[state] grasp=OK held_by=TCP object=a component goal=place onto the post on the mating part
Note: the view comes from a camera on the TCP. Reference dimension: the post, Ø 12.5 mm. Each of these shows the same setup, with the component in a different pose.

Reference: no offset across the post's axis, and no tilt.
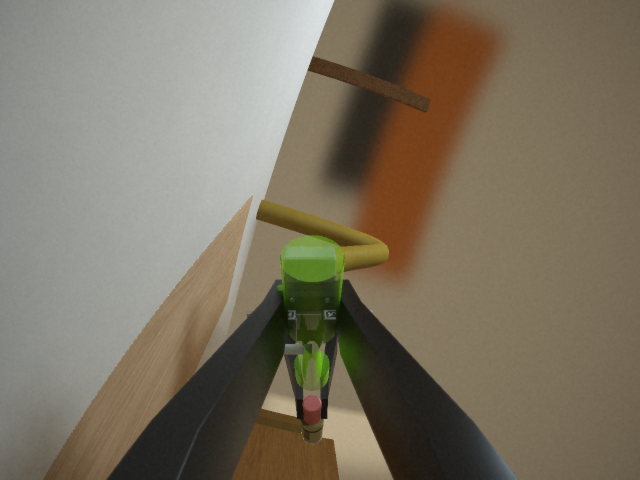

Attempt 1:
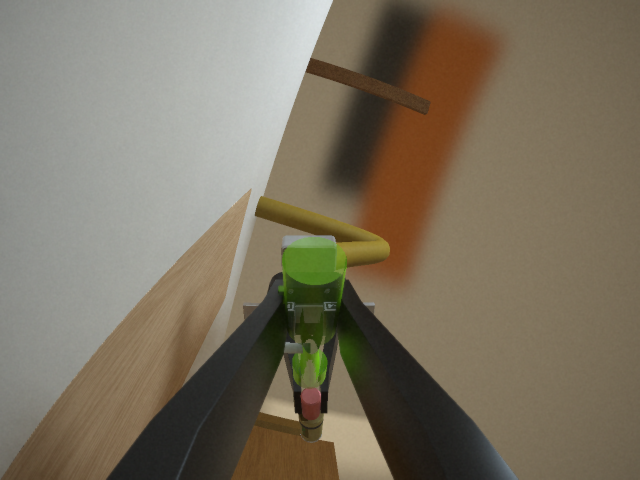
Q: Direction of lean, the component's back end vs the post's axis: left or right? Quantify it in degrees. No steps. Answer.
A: Right, 1 deg
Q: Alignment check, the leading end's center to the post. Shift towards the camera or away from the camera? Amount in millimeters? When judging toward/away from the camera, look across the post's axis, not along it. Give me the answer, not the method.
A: Towards, 2 mm
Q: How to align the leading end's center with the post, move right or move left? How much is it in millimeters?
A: Right, 1 mm
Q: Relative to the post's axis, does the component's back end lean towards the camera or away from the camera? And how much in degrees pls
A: Towards, 2 deg
